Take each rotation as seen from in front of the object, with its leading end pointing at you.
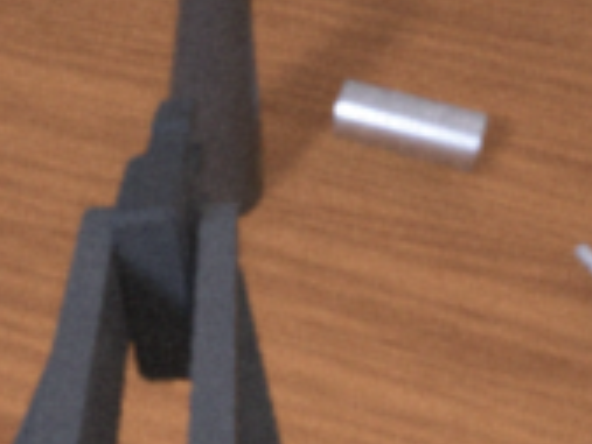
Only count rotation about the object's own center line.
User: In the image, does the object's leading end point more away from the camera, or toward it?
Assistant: Away
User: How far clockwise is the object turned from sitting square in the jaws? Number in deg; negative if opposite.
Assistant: 4
